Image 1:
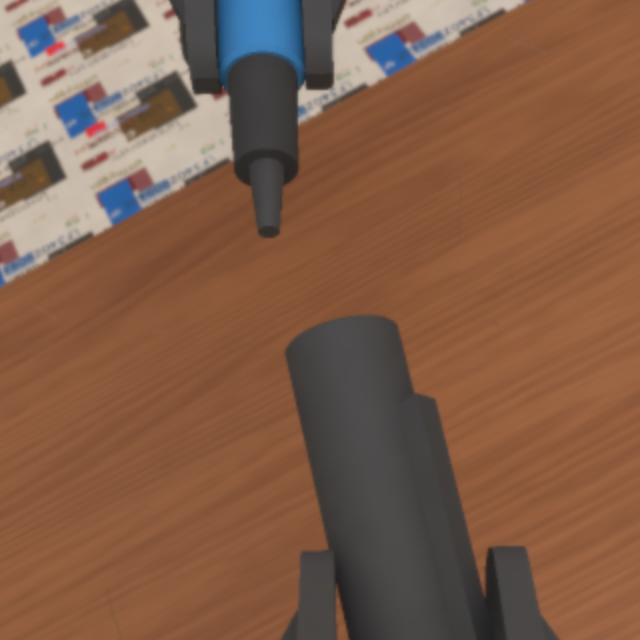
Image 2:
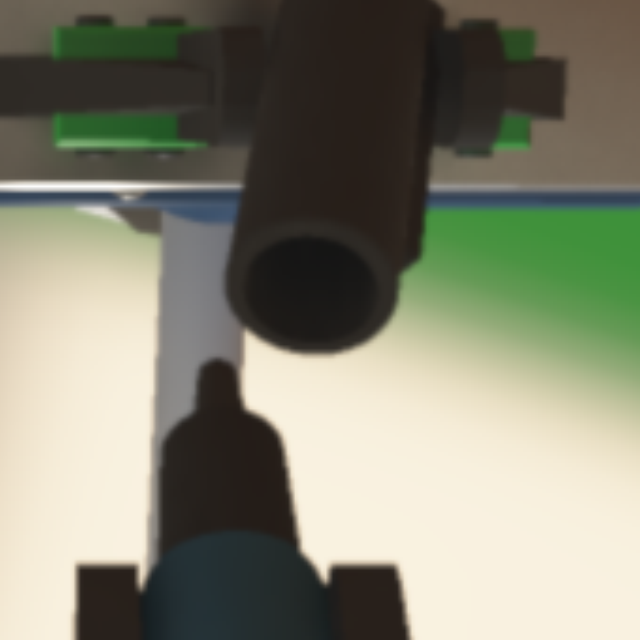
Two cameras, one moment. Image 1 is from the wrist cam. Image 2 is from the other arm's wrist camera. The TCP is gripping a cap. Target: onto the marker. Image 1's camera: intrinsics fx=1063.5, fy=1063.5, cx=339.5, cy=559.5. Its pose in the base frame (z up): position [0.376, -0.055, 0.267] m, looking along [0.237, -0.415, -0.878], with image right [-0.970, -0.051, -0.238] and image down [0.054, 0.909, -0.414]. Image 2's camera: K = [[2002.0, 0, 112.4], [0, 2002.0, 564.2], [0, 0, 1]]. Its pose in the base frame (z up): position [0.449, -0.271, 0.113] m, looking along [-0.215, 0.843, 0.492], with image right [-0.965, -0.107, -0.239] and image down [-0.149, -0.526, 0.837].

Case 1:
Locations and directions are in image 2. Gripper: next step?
Swing the cap's tail end 10.0 deg to the left and 3.8 deg away from the viewer, pivoting on its leading end. Move the cap 7.4 mm to the left and 6.0 mm toward the viewer. Then push it straight on.
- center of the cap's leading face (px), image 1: (341, 339)
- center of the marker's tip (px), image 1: (269, 232)
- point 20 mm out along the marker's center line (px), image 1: (275, 377)
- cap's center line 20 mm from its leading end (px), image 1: (379, 501)
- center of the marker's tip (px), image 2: (217, 374)
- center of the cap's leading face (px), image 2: (310, 290)
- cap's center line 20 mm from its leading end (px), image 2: (333, 143)
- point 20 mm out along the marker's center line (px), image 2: (207, 220)
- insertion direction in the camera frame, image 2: [0.00, 0.66, -0.75]
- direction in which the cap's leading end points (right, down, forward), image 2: [-0.16, 0.72, -0.68]
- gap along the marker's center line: 17.9 mm
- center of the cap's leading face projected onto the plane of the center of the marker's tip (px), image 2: (329, 431)
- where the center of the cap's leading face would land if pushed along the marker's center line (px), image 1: (333, 206)
